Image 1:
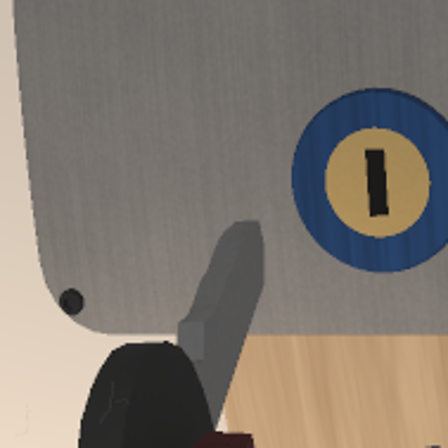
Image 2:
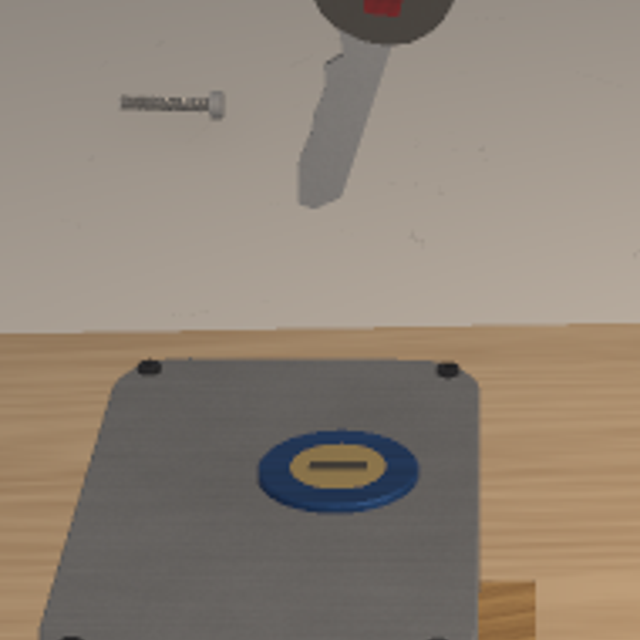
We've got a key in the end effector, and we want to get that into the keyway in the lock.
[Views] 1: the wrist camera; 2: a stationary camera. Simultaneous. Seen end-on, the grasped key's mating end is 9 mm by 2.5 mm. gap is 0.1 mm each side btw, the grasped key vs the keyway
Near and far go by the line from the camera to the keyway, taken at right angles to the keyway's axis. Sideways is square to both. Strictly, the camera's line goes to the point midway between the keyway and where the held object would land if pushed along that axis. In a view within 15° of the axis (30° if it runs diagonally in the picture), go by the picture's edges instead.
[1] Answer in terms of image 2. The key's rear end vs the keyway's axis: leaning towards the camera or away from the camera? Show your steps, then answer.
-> If it were straight, the key would be seen about 68° from end-on
It's seen about 74° from end-on
Its rear end leans 74 - 68 = 6° away from the camera, so its tip points towards the camera
Answer: Away
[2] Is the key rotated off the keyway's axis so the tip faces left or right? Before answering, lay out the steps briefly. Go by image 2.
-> Tip at (306, 204)
20 mm back along its center line: (348, 78)
If it were straight, that would be at (302, 75)
The difference has a component of 45.3 px right
At about 6.92 px/mm, that's 45.3 / 6.92 = 6.5 mm
Its rear end leans asin(6.5 / 20) = 19° that way, so its tip points left
Answer: Left
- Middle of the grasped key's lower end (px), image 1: (249, 232)
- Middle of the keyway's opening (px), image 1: (376, 182)
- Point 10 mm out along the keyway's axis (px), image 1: (354, 198)
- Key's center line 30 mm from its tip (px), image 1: (176, 427)
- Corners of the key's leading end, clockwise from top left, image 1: (235, 221), (258, 219), (263, 242), (240, 244)
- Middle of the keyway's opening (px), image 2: (338, 466)
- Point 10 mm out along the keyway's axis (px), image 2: (336, 409)
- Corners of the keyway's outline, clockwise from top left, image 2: (309, 461), (367, 462), (367, 470), (308, 470)
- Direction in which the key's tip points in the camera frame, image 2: [-0.34, 0.88, 0.33]
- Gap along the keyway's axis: 44.2 mm
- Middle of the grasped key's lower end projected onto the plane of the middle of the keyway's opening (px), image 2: (314, 466)
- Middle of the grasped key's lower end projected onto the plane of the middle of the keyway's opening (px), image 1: (373, 155)
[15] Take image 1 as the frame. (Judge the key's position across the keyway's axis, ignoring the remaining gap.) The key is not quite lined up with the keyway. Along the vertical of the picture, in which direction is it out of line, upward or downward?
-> Upward
